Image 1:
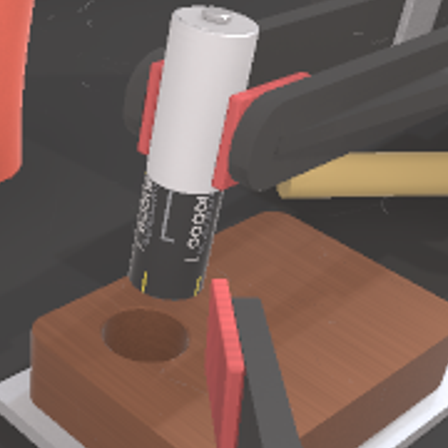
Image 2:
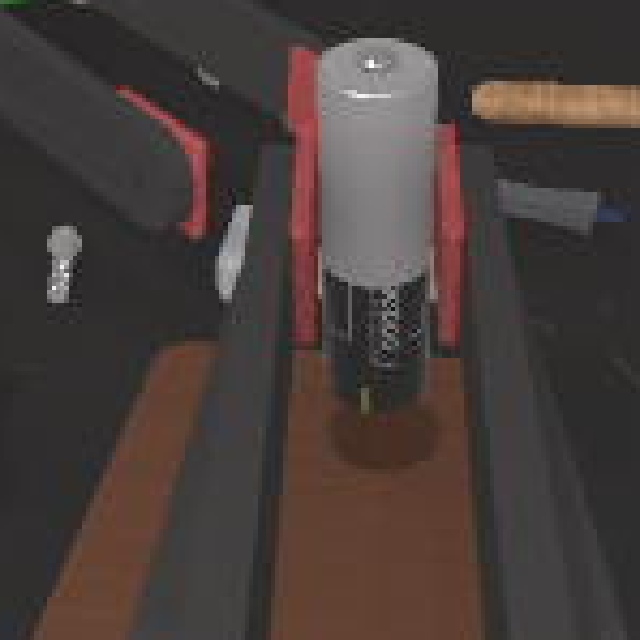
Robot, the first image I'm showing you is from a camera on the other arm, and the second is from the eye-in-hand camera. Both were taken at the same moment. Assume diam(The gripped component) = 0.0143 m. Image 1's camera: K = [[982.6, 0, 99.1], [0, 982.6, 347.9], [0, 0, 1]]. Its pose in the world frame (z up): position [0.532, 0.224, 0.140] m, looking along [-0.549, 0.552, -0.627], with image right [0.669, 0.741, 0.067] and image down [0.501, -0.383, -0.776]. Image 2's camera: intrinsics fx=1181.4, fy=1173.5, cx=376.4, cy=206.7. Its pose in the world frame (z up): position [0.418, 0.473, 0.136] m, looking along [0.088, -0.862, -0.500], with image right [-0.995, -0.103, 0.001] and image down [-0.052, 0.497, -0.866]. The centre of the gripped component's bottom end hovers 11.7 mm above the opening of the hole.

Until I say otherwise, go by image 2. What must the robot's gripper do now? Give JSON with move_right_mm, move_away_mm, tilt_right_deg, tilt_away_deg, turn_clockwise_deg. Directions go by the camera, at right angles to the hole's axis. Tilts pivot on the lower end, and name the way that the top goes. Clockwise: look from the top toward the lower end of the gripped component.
{"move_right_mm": 1.1, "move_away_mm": 2.8, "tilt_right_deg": 0, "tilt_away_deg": 5, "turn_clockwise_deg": 0}
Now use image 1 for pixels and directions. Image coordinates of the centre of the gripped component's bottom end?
[165, 281]
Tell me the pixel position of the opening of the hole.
[145, 333]
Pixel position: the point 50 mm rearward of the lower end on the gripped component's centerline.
[216, 19]
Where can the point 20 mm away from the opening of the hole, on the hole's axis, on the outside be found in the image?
[155, 248]
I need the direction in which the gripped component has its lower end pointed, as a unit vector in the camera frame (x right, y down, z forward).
[-0.13, 0.81, 0.57]
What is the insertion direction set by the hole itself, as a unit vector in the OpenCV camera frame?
[-0.07, 0.78, 0.63]
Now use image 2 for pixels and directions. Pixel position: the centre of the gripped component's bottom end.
[376, 378]
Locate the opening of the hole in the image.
[384, 429]
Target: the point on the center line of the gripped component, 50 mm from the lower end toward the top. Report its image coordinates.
[376, 64]
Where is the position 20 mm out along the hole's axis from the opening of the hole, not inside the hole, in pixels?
[385, 318]
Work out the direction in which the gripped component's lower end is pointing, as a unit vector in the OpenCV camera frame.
[0.00, 0.82, 0.58]
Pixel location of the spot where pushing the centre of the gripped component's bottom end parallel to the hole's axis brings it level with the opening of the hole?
[376, 441]
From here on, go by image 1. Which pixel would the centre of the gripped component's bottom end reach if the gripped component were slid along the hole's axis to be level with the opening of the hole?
[158, 329]
